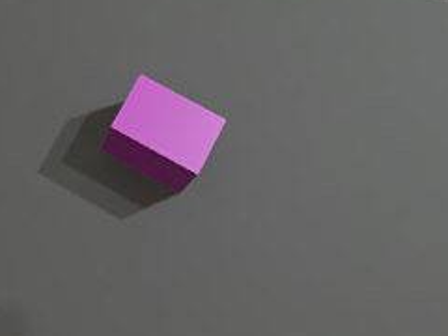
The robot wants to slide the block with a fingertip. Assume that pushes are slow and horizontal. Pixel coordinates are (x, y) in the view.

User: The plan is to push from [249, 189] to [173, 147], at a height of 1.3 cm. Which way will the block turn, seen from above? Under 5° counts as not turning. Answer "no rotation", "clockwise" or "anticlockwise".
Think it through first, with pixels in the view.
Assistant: In the view, it goes mostly left.
The center of mass is at [161, 135]. Projected to the push's height, it's at [158, 139].
The push's line passes through the center of mass.
Pushing left, through the center of mass, slides it with almost no turn.
Answer: no rotation
